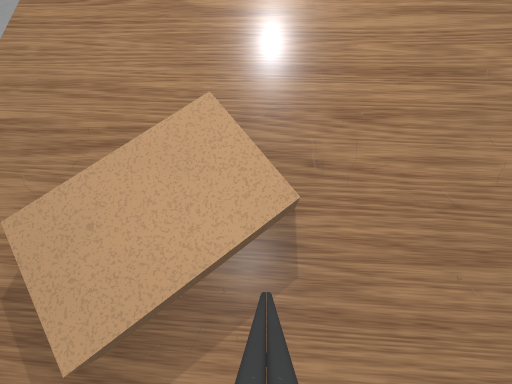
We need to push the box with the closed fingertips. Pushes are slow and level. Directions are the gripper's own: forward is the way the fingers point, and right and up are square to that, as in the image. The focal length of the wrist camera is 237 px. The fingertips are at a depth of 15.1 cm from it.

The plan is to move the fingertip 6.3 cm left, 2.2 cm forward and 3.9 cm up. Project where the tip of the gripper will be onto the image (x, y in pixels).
(176, 224)

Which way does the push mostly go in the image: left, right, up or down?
left

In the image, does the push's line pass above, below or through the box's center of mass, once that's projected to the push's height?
Through it

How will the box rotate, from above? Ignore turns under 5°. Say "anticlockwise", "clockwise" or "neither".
neither

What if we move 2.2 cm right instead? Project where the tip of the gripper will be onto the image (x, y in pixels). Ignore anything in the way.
(301, 295)

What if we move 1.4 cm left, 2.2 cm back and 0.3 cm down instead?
(240, 324)
